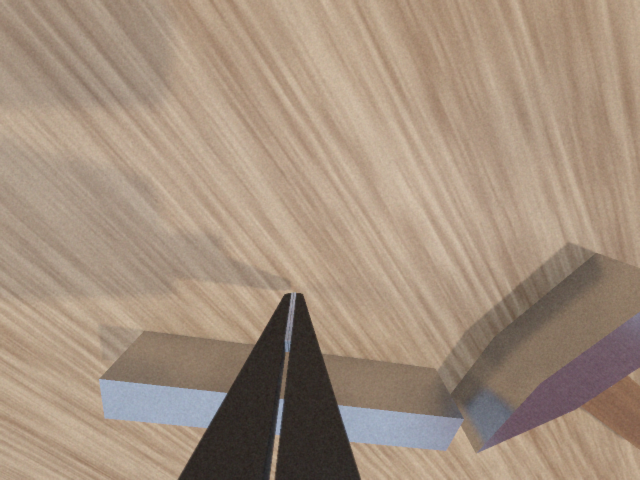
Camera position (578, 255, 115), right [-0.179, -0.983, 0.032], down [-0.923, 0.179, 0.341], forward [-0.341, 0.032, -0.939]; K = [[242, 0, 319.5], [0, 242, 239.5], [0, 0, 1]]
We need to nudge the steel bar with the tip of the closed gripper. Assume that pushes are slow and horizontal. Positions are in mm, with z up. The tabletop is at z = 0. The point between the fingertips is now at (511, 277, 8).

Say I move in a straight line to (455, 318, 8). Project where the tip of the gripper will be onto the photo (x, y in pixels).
(247, 387)

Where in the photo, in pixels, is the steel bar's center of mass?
(292, 389)

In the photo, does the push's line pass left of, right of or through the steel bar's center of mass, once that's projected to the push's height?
Left of it

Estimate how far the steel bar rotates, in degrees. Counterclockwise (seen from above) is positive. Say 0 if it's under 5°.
18

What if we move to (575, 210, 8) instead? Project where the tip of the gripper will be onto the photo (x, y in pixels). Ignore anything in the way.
(421, 137)

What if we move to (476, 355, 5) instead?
(176, 367)
